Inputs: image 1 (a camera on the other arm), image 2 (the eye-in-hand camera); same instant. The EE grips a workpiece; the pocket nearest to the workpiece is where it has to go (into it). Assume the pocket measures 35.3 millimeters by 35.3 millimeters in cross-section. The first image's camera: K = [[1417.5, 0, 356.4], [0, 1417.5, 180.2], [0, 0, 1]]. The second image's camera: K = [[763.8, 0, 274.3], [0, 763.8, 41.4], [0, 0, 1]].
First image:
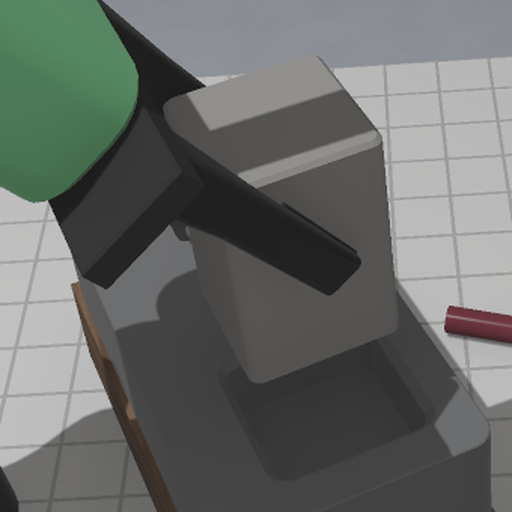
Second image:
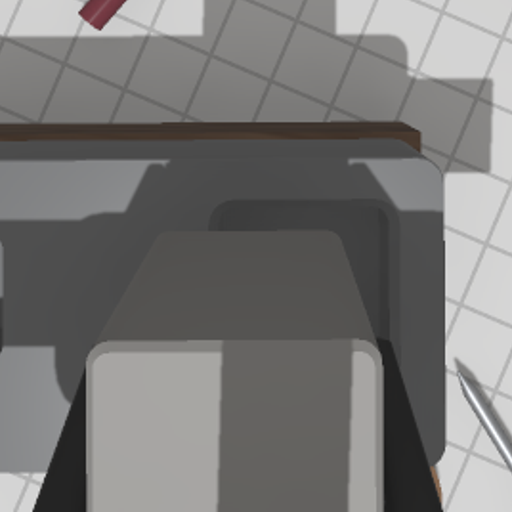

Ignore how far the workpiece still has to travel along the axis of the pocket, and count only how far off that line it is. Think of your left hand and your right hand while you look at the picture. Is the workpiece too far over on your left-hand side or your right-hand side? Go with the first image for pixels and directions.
It's too far over on the left-hand side.
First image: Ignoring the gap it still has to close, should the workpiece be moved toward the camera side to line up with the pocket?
Yes
